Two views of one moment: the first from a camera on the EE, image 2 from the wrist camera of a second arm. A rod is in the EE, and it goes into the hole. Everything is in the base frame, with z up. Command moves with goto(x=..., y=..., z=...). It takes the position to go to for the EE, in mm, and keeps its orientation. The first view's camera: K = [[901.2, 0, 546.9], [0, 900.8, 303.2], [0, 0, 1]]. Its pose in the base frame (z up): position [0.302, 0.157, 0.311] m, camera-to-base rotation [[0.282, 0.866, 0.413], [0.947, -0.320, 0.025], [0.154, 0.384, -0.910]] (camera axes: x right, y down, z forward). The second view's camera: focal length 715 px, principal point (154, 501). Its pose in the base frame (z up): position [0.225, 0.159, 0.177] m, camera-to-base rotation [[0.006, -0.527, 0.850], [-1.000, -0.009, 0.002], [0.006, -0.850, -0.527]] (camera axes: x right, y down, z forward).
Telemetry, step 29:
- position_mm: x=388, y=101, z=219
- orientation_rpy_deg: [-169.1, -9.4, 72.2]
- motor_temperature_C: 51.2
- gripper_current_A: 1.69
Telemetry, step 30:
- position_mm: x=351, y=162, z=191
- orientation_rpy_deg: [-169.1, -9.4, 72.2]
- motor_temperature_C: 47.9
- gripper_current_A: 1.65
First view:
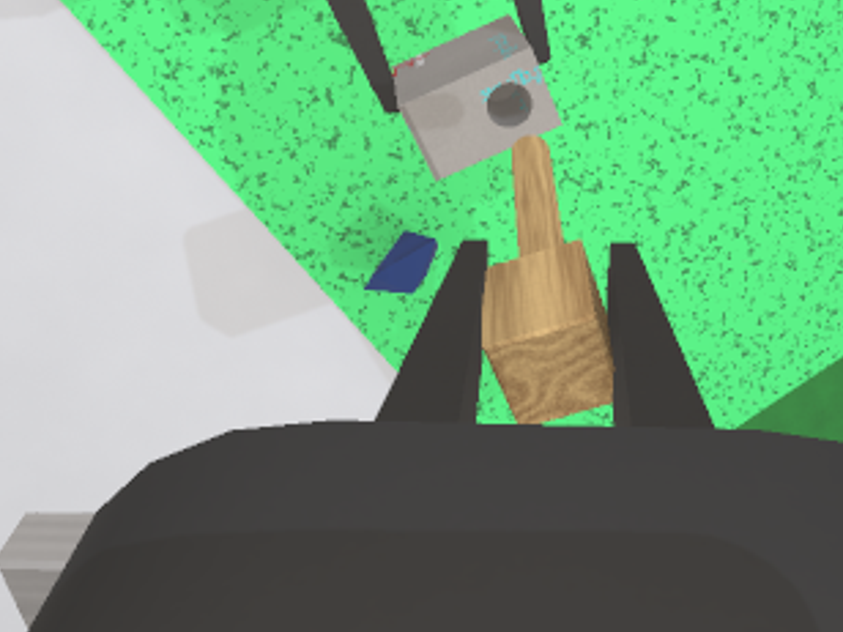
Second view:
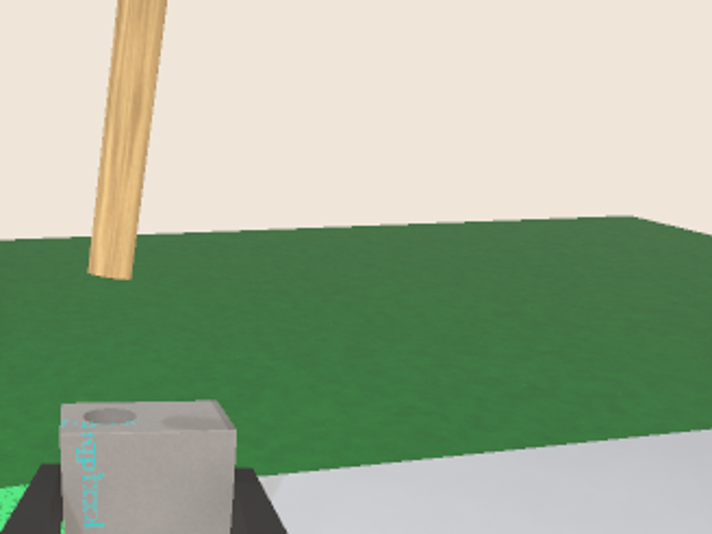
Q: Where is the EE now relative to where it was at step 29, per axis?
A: x=-37, y=61, z=-28

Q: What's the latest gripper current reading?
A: 1.65 A

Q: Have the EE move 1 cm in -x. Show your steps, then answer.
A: Now at x=351, y=162, z=191
Move by x=-10, y=0, z=0
x: 351 - 10 = 341
y: 162 + 0 = 162
z: 191 + 0 = 191
Answer: goto(x=341, y=162, z=191)
